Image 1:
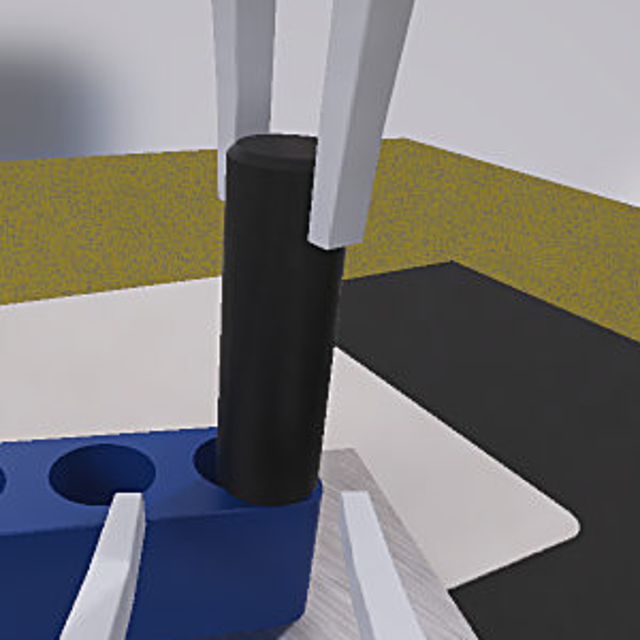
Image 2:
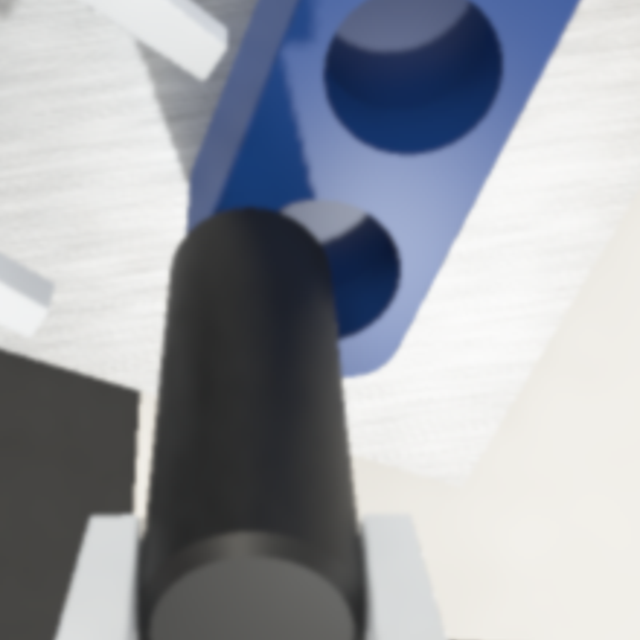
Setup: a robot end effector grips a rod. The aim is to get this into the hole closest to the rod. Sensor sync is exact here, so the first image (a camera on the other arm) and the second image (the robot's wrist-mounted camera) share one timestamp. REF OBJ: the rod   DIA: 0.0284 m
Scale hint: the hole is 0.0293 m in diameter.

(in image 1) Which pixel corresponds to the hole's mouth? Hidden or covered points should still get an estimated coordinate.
(243, 460)
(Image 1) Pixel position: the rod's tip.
(266, 479)
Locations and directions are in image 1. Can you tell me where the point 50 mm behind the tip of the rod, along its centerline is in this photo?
(279, 313)
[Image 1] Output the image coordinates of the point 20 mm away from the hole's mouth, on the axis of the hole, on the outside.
(248, 401)
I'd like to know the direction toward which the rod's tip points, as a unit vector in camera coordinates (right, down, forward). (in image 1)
[-0.05, 0.86, 0.51]
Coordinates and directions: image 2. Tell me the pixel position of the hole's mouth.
(319, 273)
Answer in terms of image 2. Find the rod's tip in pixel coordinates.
(250, 274)
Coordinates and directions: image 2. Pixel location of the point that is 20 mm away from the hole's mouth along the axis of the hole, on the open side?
(324, 334)
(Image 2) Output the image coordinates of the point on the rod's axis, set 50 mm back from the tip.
(250, 441)
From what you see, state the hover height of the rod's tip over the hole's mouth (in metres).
0.0016 m
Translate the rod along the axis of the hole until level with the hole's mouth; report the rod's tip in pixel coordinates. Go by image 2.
(250, 270)
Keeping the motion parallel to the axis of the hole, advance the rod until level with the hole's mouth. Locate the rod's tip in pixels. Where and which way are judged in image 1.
(266, 483)
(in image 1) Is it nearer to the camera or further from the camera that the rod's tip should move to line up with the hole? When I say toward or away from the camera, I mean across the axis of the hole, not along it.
Further
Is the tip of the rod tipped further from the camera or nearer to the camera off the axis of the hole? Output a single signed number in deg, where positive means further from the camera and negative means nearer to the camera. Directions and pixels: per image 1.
1
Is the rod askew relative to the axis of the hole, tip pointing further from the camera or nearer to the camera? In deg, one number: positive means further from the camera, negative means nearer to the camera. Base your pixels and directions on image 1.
1
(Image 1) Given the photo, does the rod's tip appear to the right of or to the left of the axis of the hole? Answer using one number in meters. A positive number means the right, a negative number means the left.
0.0070
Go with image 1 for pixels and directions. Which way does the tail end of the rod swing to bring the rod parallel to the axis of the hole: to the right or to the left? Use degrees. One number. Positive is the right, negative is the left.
1
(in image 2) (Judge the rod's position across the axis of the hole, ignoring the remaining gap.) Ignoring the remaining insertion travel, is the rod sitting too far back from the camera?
No.
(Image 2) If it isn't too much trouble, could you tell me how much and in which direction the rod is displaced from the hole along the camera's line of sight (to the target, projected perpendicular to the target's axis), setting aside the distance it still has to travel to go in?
1.4 mm toward the camera
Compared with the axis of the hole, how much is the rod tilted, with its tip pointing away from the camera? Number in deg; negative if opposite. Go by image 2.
1
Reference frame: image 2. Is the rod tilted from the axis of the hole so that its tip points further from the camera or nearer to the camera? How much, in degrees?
Further, 1°
